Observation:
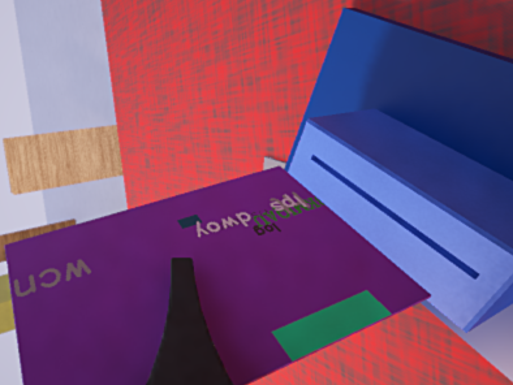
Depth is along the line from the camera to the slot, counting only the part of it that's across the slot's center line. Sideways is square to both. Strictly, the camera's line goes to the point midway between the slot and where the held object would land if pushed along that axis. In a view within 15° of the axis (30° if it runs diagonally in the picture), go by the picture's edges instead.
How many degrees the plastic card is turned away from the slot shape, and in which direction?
2° counterclockwise

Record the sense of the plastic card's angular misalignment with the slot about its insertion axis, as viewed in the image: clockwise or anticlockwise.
anticlockwise

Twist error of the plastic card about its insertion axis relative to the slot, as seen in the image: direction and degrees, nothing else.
counterclockwise 2°

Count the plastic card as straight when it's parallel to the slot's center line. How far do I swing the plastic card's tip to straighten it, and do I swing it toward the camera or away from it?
9°, away from the camera

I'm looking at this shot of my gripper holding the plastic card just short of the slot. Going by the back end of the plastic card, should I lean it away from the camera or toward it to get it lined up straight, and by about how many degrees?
Toward the camera, 9°

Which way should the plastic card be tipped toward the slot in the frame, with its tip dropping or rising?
dropping

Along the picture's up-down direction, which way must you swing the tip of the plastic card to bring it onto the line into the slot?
Downward
